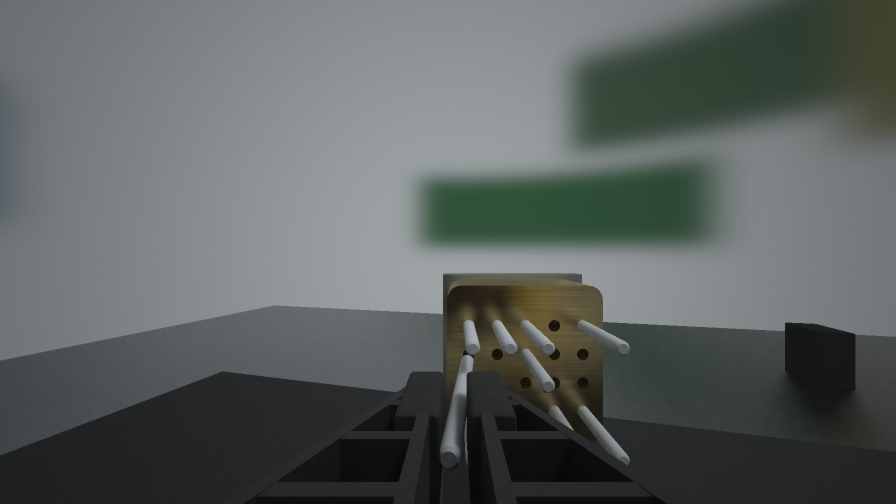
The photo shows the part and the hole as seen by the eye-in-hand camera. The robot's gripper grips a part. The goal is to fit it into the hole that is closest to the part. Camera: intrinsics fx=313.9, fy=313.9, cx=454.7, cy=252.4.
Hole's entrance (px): (468, 354)
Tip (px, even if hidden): (467, 360)
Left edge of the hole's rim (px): (463, 355)
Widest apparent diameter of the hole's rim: 12 px
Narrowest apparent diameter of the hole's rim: 12 px
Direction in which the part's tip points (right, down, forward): [0.10, 0.00, 0.99]
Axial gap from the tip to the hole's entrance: 12.2 mm
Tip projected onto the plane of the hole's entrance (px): (466, 351)
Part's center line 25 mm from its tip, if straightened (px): (470, 386)

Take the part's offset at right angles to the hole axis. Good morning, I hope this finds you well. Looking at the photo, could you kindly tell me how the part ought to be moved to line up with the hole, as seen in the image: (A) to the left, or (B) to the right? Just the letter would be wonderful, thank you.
B

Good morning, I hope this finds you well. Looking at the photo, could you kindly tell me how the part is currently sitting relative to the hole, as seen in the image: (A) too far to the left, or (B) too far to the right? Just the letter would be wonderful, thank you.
A

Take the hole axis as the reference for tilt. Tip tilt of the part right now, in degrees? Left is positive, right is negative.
-6°

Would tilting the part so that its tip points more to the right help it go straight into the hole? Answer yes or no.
no

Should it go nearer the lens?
No

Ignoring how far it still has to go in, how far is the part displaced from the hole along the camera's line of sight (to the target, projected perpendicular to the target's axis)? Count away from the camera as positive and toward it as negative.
-1.5 mm
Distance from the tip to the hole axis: 1.8 mm
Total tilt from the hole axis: 6 degrees
